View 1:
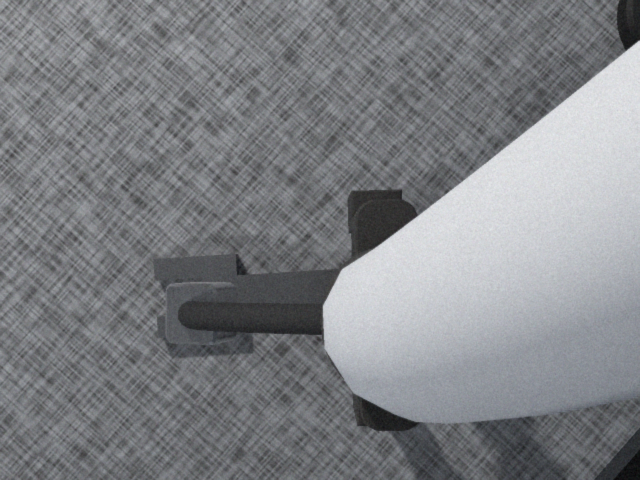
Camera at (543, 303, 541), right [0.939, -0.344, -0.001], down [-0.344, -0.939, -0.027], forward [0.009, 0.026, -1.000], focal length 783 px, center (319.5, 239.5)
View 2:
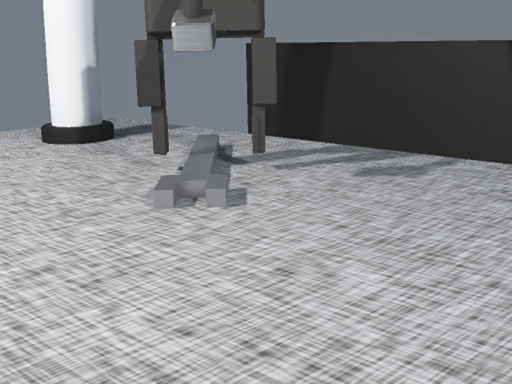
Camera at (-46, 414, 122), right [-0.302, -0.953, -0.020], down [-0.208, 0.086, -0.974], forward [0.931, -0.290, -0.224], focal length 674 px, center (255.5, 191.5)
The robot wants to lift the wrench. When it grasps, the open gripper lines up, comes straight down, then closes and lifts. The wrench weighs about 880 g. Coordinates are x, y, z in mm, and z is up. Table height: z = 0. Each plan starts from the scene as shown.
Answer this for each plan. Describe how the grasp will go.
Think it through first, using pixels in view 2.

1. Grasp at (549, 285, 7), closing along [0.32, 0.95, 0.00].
Open fingertips: (153, 168) and (241, 166)
Their height above the table: 7 mm
Way in: clear.
The fingers overlap it by 7 mm from their tips.
Width at the pads: 24 mm
Once gripped, the pads press on it head-on.
Weight: about 880 g
Center of mass: (200, 165), 8 mm horizontally from the middle of where it's gripped
The pads can hold that.
Answer: It's held firmly, and lifts cleanly.

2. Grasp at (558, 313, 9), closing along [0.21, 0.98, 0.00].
Open fingertips: (121, 168) and (209, 164)
Their height above the table: 9 mm
Way in: a finger hits the wrench at (212, 161).
Answer: A finger hits the wrench on the way in.

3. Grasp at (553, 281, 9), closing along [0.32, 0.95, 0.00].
Open fingertips: (157, 164) and (243, 163)
Their height above the table: 9 mm
Way in: clear.
The fingers overlap it by 5 mm from their tips.
Width at the pads: 24 mm
Once gripped, the pads press on it head-on.
Weight: about 880 g
Center of mass: (200, 165), 3 mm horizontally from the middle of where it's gripped
The pads can hold that.
Answer: It's held firmly, and lifts cleanly.

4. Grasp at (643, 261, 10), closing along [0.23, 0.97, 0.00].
Open fingertips: (161, 148) and (237, 146)
Their height above the table: 10 mm
Way in: clear.
The fingers overlap it by 4 mm from their tips.
Width at the pads: 24 mm
Once gripped, the pads press on it head-on.
Weight: about 880 g
Center of mass: (200, 165), 89 mm horizontally from the middle of where it's gripped
That's more twist than the pads can resist.
Answer: It swings in the fingers, since they grip too far from its center of mass.

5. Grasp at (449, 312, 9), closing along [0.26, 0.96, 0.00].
Open fingertips: (139, 191) and (244, 189)
Their height above the table: 9 mm
Way in: clear.
The fingers overlap it by 5 mm from their tips.
Width at the pads: 52 mm
Once gripped, the pads press on it head-on.
Weight: about 880 g
Center of mass: (200, 165), 111 mm horizontally from the middle of where it's gripped
That's more twist than the pads can resist.
Answer: It swings in the fingers, since they grip too far from its center of mass.

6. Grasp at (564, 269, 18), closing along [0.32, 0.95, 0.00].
Open fingertips: (167, 153) and (252, 151)
Their height above the table: 18 mm
Way in: clear.
Between the pads: nothing. They close 3 mm short of it.
Answer: The fingers miss it, and close on air.
